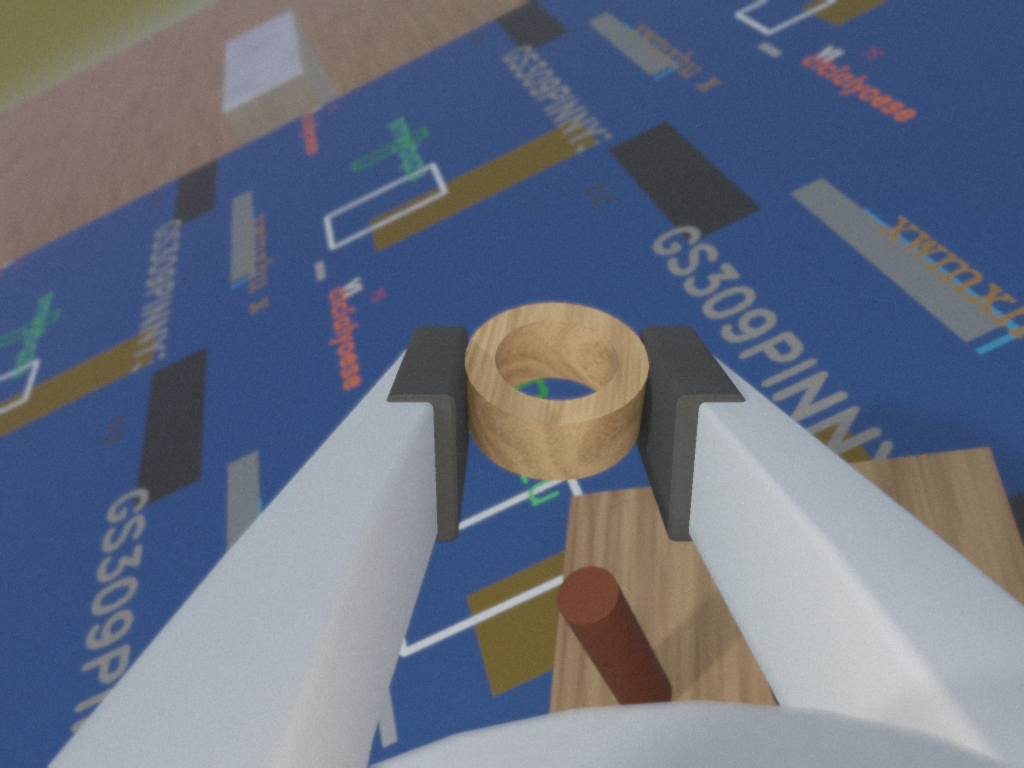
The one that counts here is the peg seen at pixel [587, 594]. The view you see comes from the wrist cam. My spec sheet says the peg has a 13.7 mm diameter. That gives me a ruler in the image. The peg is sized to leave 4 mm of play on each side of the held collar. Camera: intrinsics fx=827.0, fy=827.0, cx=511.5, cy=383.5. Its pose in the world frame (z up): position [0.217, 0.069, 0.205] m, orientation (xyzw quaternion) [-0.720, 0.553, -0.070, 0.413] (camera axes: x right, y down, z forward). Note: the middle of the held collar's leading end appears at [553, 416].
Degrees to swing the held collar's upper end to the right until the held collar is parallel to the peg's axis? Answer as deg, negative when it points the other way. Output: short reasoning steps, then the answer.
Bottom at [553, 416]
10 mm back along its center line: [555, 376]
If it were straight, that would be at [535, 380]
The difference has a component of 19.0 px to the right
At about 5.54 px/mm, that's 19.0 / 5.54 = 3.4 mm
Its upper end leans asin(3.4 / 10) = 20° that way, so its bottom points to the left
=> -20

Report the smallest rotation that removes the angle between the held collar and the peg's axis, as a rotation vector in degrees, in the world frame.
[-18, -10, 0]

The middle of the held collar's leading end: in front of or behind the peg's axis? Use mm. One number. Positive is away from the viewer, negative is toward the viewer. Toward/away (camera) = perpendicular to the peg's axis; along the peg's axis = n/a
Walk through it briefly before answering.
Bottom at [553, 416], peg at [587, 594]
Gap along the axis ≈ 41.4 mm
Pushed straight on, it lands at [614, 537]
Its miss has a component of 37.3 px away from the viewer
Scale that way ≈ 3.86 px/mm
Offset = 37.3 / 3.86 = 9.7 mm
=> 9.7

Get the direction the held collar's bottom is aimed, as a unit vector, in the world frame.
[-0.17, 0.31, -0.93]

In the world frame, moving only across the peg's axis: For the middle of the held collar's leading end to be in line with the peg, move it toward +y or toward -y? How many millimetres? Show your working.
Move to the right ≈ -11.0 mm, along [0.69, -0.73, 0.00]
Move away from the viewer ≈ -9.7 mm, along [0.73, 0.69, 0.00]
y: -11.0 × -0.73 + -9.7 × 0.69 = 1.3 mm
=> +y, 1.3 mm

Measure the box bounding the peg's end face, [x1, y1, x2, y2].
[556, 566, 618, 624]

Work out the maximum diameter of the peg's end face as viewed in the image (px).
65 px

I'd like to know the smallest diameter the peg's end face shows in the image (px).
55 px

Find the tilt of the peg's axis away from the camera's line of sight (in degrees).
35°

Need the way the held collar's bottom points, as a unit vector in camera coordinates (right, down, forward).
[0.00, 0.74, 0.68]

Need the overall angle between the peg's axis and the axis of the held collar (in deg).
21°
